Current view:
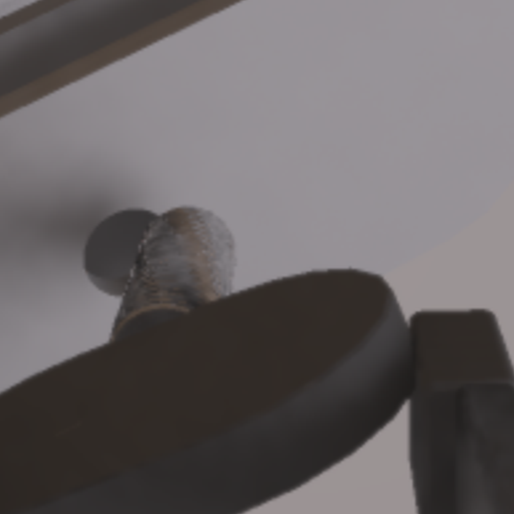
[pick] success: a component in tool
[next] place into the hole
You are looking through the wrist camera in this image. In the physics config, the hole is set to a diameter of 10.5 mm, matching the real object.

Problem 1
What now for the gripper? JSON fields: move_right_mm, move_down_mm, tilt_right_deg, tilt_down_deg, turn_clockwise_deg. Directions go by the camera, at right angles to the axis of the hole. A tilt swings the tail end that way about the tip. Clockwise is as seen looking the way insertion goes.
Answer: {"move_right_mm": -3.0, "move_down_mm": 4.5, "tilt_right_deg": 23, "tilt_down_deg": 8, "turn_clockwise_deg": 0}
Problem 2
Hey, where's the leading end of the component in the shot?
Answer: (188, 250)
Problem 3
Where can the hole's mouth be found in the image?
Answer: (130, 253)
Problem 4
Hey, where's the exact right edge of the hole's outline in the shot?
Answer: (175, 245)
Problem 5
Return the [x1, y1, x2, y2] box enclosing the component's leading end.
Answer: [142, 205, 235, 295]
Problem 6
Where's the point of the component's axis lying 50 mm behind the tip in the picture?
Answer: (142, 454)
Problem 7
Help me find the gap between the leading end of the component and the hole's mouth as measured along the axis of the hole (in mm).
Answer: 11.0 mm
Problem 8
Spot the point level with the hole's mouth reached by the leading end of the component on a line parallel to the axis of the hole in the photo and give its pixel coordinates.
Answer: (155, 210)
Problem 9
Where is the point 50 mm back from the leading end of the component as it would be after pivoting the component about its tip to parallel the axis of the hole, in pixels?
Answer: (406, 508)
